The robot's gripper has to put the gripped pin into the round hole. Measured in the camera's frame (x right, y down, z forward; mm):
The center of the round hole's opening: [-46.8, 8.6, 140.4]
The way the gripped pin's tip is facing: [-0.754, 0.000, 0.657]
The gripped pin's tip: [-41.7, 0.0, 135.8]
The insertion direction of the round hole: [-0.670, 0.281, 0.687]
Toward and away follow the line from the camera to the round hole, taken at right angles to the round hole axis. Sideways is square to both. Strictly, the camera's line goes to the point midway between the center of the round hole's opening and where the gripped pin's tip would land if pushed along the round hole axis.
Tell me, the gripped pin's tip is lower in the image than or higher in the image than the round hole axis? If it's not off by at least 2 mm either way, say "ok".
higher

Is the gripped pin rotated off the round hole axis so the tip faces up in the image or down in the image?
up

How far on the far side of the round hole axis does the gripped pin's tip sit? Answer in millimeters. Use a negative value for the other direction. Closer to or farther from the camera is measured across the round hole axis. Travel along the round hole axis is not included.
3.2
